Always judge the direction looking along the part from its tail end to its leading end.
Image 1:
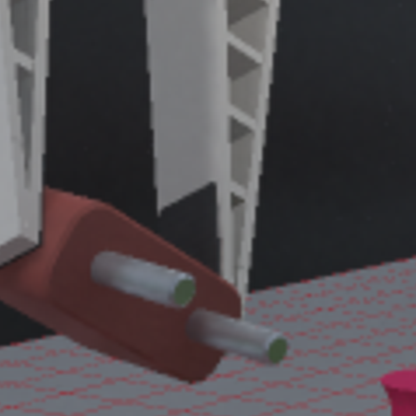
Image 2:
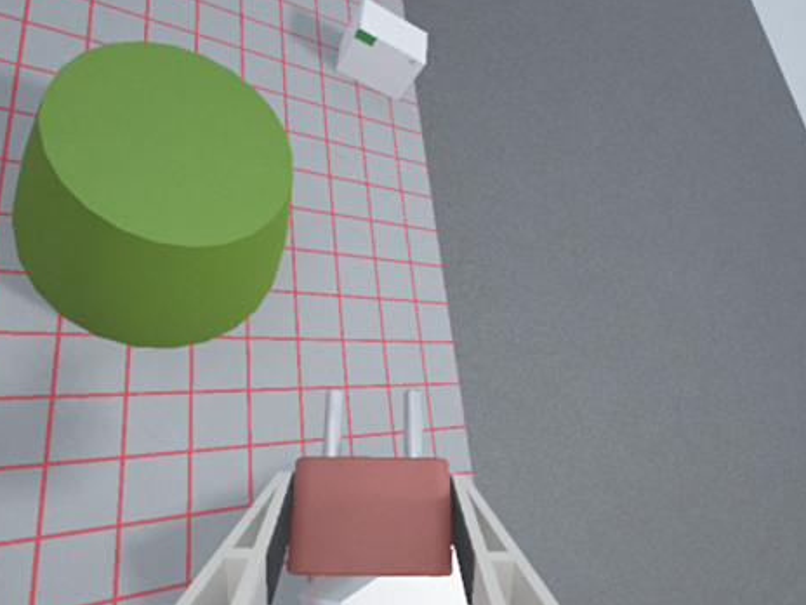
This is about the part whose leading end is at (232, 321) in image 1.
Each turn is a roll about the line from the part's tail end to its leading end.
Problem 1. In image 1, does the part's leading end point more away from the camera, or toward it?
Toward
